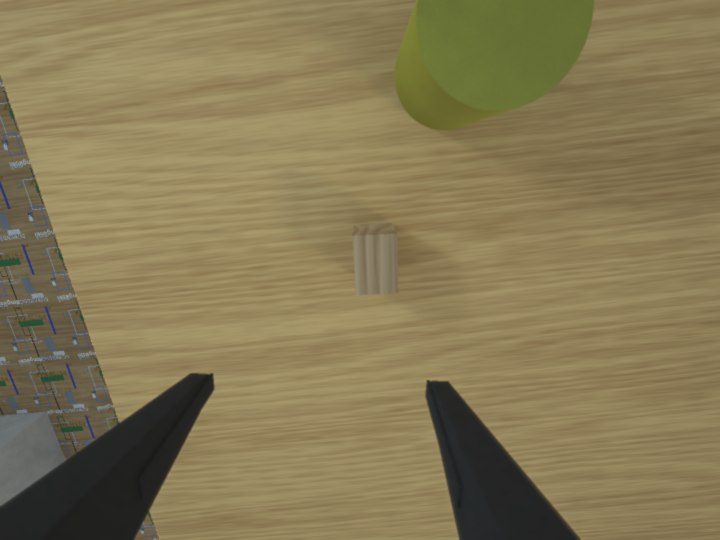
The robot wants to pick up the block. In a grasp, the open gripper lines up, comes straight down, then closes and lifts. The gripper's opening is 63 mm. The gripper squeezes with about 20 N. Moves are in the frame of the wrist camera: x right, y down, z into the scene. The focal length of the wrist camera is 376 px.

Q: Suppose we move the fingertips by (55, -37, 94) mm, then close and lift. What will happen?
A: A finger hits the block on the way in.

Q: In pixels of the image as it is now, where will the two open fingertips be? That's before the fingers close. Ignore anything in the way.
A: (381, 262) and (496, 266)

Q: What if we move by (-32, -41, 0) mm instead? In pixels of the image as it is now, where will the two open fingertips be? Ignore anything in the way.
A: (106, 244) and (318, 251)

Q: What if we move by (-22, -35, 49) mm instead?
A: (206, 265) and (354, 270)
